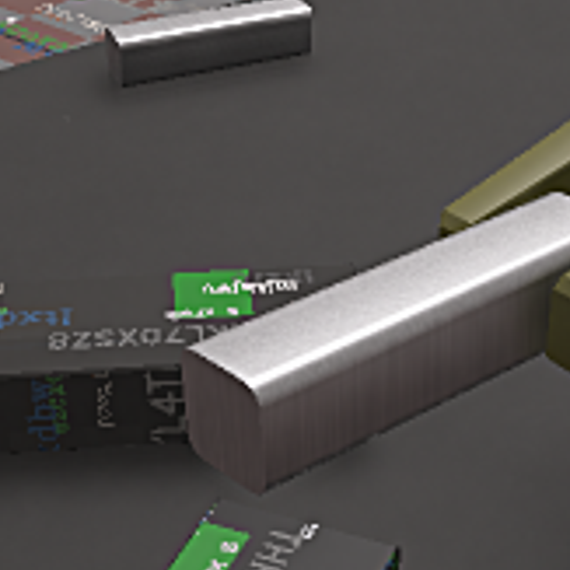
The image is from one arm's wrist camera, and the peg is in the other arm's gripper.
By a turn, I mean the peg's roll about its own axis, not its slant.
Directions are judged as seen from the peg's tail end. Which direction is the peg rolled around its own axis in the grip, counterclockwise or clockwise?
clockwise

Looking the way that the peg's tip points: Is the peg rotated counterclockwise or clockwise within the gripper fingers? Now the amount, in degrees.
5 deg clockwise

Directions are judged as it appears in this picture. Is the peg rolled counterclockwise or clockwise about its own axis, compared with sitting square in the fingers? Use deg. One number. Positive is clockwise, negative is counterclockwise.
-5
